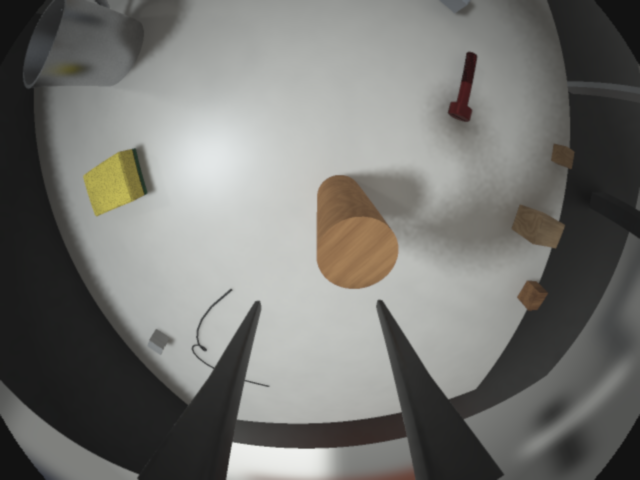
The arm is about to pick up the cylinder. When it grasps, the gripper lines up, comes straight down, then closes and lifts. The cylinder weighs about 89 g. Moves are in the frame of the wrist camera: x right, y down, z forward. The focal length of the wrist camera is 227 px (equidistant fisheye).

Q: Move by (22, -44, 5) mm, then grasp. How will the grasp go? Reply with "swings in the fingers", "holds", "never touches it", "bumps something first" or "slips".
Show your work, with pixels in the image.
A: Open fingertips: (296, 231) and (408, 231)
Their height above the table: 78 mm
Way in: clear.
The fingers overlap it by 29 mm from their tips.
Width at the pads: 41 mm
Once gripped, the pads press on it head-on.
Weight: about 89 g
Center of mass: (346, 217), 1 mm horizontally from the middle of where it's gripped
The pads can hold that.
Answer: holds
